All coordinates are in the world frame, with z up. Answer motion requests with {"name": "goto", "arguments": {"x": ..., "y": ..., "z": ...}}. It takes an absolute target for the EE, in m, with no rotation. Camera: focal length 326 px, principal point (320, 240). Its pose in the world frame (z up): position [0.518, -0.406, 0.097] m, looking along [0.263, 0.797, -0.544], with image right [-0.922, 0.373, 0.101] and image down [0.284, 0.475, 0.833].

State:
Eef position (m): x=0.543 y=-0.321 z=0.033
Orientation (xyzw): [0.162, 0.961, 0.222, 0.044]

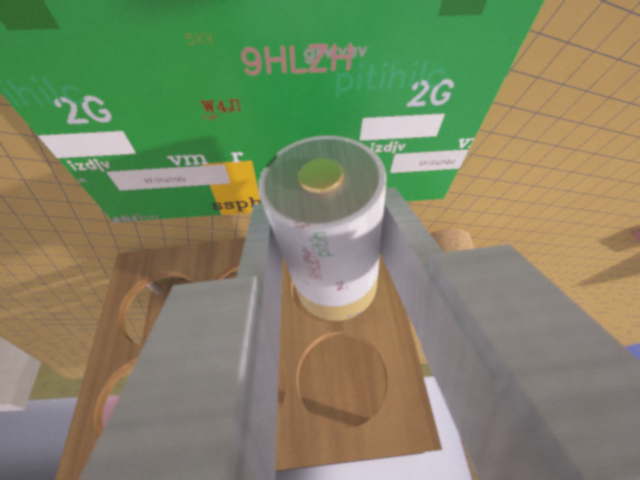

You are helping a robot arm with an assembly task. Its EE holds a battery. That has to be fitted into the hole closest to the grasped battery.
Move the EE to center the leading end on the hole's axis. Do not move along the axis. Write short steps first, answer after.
Now at x=0.543 y=-0.321 z=0.033
Move by x=0.003 y=-0.001 z=-0.006
x: 0.543 + 0.003 = 0.546
y: -0.321 - 0.001 = -0.322
z: 0.033 - 0.006 = 0.027
Answer: {"name": "goto", "arguments": {"x": 0.546, "y": -0.322, "z": 0.027}}

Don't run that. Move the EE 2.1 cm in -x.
{"name": "goto", "arguments": {"x": 0.522, "y": -0.321, "z": 0.033}}
